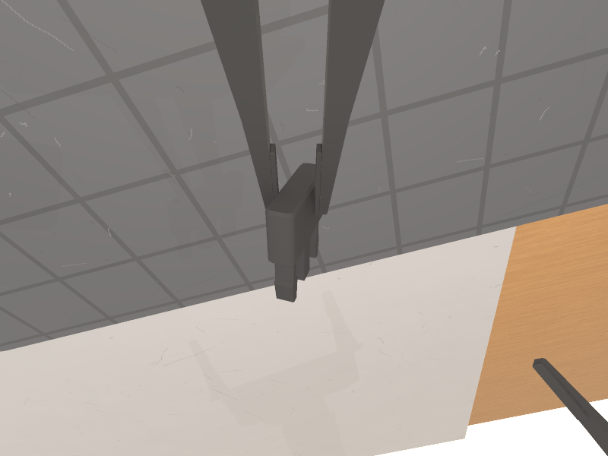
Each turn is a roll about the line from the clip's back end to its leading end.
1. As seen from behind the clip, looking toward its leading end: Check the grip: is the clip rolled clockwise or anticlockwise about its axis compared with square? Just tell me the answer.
clockwise
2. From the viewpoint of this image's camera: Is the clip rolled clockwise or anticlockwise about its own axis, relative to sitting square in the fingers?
clockwise
